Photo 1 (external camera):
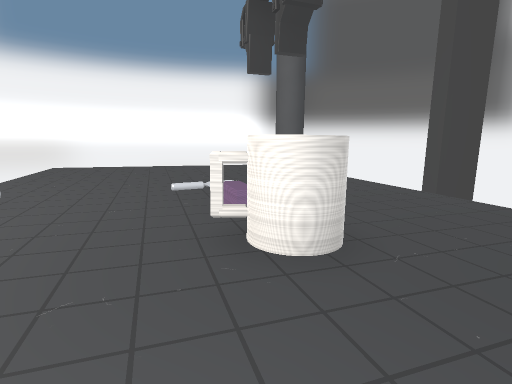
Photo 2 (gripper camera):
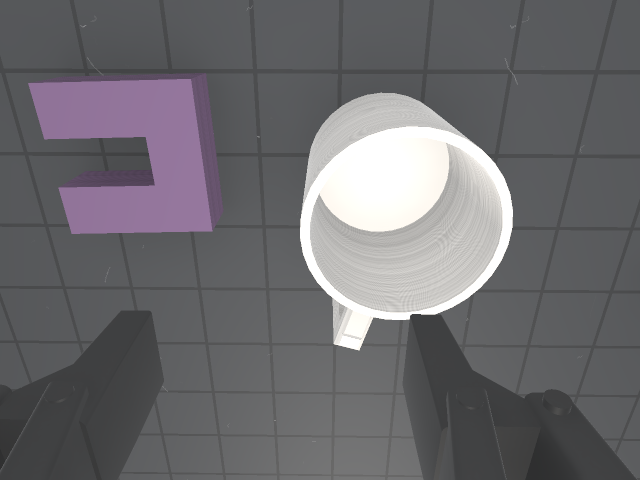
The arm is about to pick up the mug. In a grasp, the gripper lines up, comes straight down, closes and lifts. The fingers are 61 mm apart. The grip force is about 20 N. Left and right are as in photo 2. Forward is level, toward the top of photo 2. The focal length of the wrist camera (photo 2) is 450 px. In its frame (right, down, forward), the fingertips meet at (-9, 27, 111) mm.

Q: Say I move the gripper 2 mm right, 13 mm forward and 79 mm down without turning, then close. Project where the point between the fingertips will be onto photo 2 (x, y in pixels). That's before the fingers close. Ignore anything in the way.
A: (303, 191)

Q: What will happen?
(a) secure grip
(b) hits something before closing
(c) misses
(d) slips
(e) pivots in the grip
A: a

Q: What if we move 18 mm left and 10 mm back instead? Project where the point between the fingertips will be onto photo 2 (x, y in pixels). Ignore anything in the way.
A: (214, 381)
